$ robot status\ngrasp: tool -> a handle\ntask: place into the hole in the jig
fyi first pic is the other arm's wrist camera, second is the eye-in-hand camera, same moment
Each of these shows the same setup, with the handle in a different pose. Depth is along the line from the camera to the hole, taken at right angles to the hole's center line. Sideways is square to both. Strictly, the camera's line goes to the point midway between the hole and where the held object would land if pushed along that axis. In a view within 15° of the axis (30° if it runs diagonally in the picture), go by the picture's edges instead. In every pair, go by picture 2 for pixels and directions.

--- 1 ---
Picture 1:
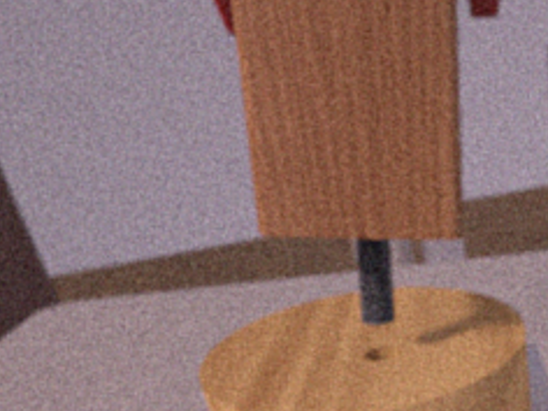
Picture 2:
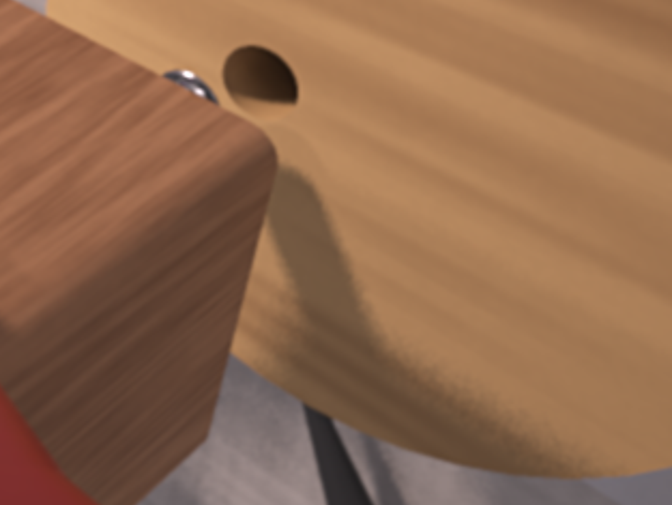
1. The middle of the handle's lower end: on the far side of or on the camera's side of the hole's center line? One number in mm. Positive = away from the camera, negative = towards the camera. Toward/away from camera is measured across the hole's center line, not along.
1.8

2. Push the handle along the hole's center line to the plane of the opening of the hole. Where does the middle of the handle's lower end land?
(234, 77)

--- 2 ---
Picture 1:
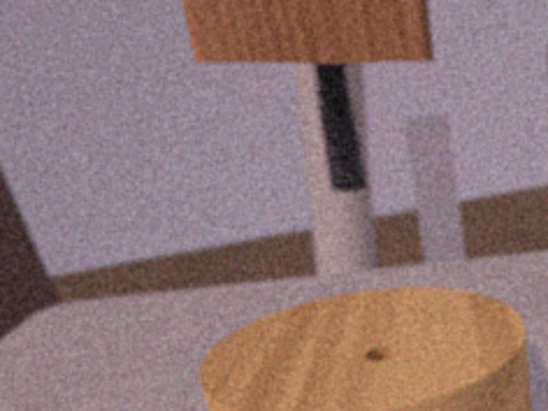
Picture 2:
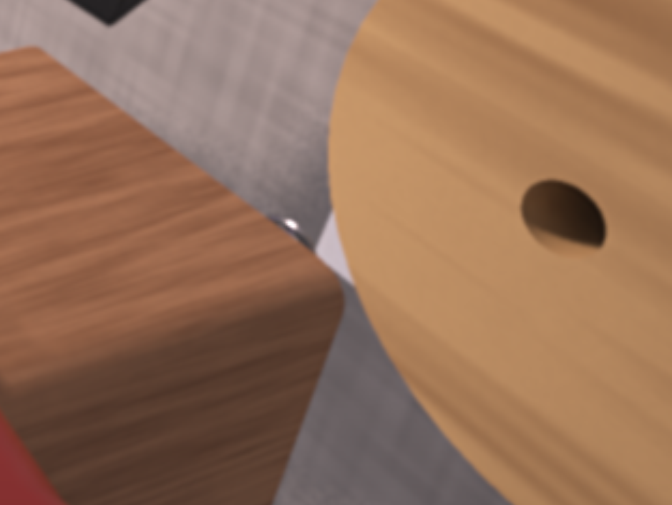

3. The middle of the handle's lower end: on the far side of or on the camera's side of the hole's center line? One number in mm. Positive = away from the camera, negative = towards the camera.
2.6

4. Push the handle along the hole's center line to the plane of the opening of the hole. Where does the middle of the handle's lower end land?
(514, 192)

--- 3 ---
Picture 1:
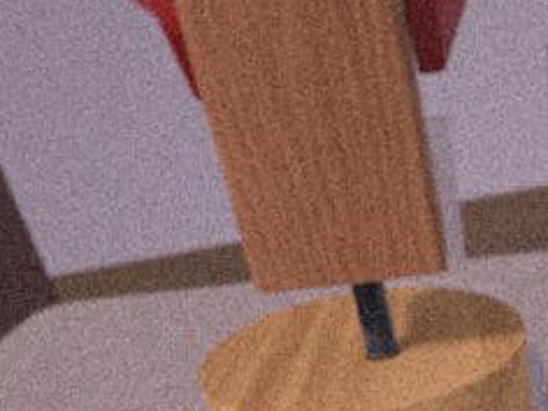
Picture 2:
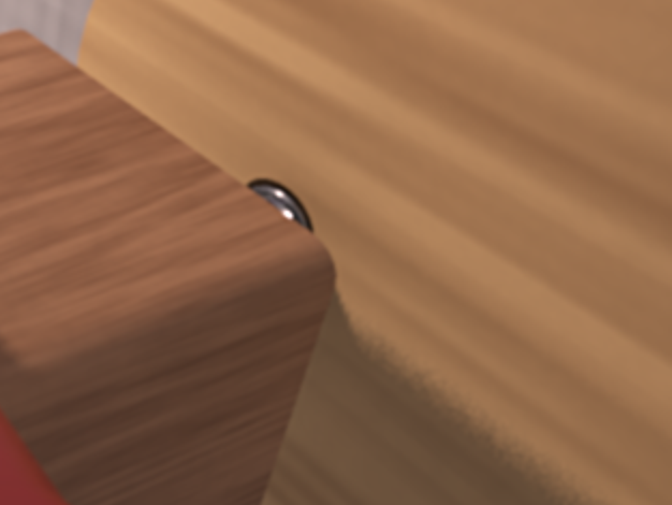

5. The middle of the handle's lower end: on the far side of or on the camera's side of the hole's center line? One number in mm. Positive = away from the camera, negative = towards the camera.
-0.2

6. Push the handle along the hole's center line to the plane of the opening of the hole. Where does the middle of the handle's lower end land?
(278, 222)
